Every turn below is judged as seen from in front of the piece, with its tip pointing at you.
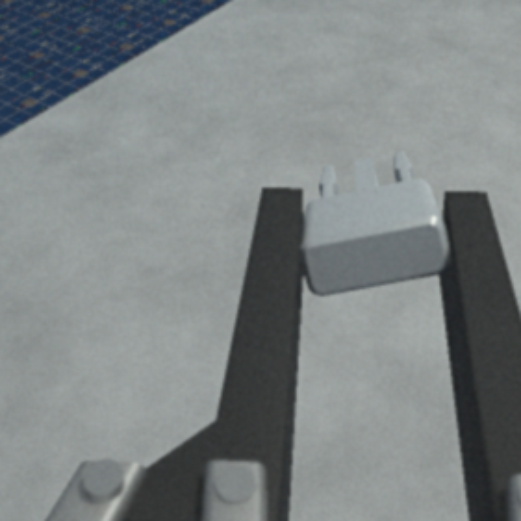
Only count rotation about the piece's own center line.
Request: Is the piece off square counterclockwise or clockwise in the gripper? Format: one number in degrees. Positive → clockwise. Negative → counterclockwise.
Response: 13
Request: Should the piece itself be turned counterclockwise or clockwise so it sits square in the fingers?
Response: Counterclockwise
